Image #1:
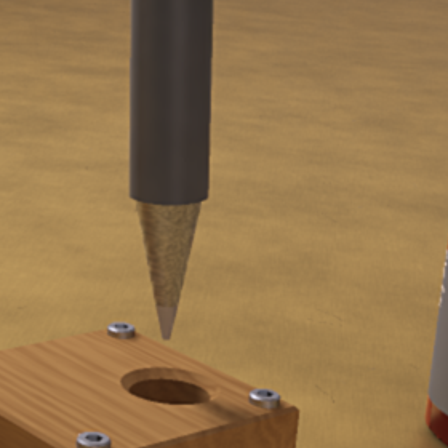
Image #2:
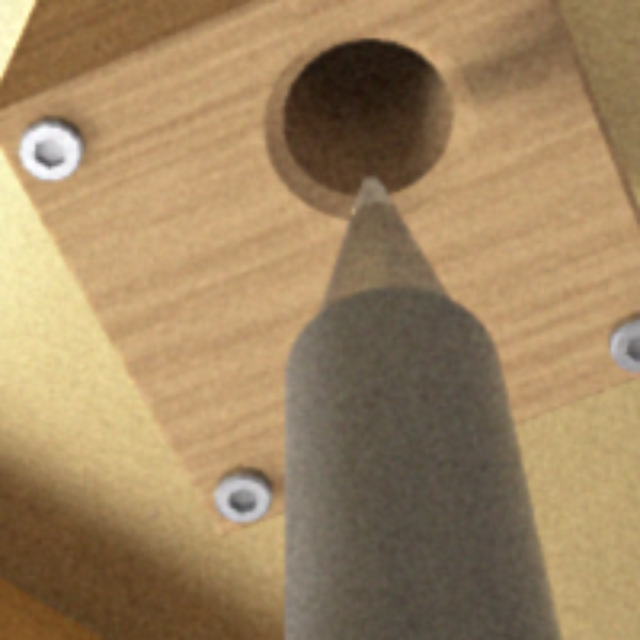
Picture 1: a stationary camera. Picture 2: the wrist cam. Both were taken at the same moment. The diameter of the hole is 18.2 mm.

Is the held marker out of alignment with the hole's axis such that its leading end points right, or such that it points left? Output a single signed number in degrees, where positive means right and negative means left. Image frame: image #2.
1
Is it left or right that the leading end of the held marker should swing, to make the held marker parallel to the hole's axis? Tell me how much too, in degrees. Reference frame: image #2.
left, 1°
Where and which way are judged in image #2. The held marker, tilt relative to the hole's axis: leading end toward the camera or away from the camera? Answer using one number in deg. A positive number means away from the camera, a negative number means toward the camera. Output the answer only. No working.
-4
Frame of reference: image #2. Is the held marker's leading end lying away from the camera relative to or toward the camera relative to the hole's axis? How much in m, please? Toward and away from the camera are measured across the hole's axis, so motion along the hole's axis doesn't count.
away, 0.002 m
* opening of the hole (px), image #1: (170, 385)
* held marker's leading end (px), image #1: (166, 338)
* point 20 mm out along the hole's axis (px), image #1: (178, 299)
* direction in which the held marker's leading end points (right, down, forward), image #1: [0.00, 0.97, 0.23]
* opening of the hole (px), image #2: (369, 126)
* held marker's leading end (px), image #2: (371, 185)
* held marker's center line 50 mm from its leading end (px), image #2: (409, 527)
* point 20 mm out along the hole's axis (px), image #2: (384, 208)
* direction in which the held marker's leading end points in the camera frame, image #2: [-0.01, -0.45, 0.89]
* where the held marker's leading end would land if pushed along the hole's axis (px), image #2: (364, 142)
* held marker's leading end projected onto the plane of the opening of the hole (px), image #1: (162, 384)
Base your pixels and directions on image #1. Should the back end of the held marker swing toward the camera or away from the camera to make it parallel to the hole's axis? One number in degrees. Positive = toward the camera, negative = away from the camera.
0
